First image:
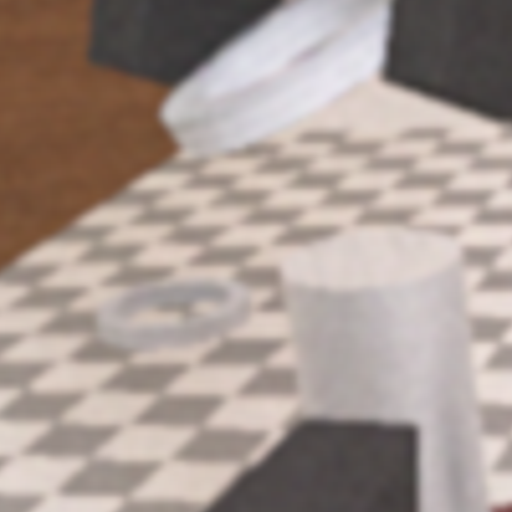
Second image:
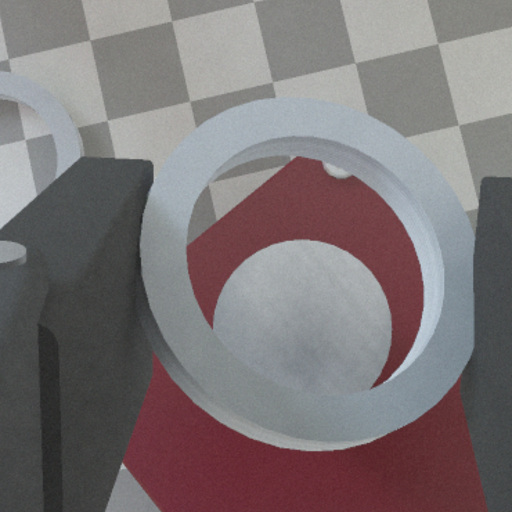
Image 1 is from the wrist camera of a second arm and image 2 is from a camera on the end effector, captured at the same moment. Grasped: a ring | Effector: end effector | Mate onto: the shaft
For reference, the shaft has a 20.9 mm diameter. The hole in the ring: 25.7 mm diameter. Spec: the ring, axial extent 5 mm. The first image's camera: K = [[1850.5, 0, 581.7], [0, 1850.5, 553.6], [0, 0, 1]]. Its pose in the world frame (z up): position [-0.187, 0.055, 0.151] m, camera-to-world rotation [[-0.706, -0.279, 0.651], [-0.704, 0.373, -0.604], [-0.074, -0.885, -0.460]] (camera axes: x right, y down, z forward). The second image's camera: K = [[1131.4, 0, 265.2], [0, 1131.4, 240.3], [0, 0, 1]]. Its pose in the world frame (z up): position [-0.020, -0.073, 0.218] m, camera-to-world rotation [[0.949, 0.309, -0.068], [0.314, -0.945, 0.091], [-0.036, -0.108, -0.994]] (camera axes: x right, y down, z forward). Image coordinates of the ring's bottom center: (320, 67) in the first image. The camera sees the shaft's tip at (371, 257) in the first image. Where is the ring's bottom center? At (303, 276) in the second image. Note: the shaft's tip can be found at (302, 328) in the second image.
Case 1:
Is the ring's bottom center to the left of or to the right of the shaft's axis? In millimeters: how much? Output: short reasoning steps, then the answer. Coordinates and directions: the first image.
Bottom at (320, 67), shaft at (371, 257)
Gap along the axis ≈ 22.7 mm
Pushed straight on, it lands at (348, 269)
Its miss has a component of 23.9 px to the left
Scale that way ≈ 8.82 px/mm
Offset = 23.9 / 8.82 = 2.7 mm
Answer: 2.7 mm left
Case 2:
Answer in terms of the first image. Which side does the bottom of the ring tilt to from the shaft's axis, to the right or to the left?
right
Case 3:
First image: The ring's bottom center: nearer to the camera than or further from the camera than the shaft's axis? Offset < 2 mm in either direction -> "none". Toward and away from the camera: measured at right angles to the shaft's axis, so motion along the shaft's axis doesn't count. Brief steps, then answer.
Bottom at (320, 67), shaft at (371, 257)
Gap along the axis ≈ 22.7 mm
Pushed straight on, it lands at (348, 269)
Its miss has a component of 9.5 px nearer to the camera
Scale that way ≈ 2.73 px/mm
Offset = 9.5 / 2.73 = 3.5 mm
Answer: nearer
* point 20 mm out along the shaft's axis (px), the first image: (348, 83)
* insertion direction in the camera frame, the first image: [0.07, 0.88, 0.46]
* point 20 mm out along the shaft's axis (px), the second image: (301, 322)
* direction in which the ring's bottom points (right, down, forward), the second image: [-0.30, 0.35, 0.89]
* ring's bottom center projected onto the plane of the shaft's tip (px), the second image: (303, 291)
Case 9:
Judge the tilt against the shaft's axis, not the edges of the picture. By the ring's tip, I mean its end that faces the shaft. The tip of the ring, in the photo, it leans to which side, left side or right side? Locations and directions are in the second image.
left
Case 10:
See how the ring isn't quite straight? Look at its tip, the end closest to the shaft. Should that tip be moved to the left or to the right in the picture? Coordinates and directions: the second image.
Right
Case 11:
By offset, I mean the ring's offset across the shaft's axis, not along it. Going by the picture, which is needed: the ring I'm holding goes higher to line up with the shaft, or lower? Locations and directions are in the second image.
lower
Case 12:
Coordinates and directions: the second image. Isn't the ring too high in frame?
Yes
